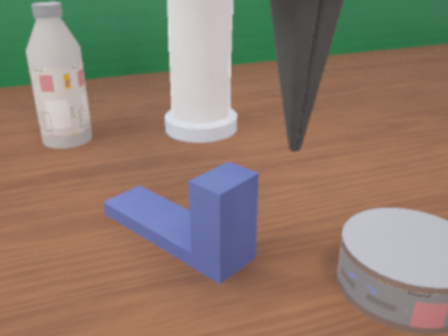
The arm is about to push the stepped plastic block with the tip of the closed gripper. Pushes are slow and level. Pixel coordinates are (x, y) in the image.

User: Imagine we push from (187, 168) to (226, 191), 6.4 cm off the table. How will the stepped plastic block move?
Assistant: It slides along with almost no turn.
